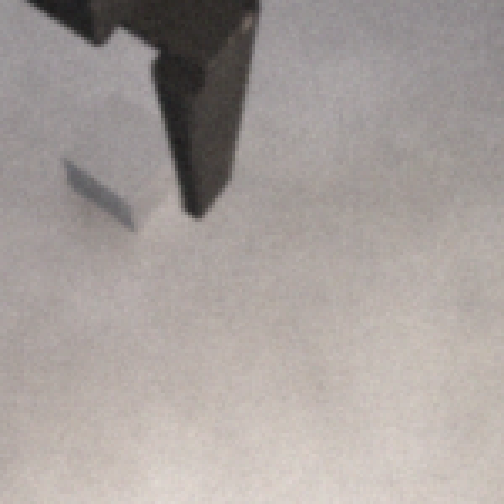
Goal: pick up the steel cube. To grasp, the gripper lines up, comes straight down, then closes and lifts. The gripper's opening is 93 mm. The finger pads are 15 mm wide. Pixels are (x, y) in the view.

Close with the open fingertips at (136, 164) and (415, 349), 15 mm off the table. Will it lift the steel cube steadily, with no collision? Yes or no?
No
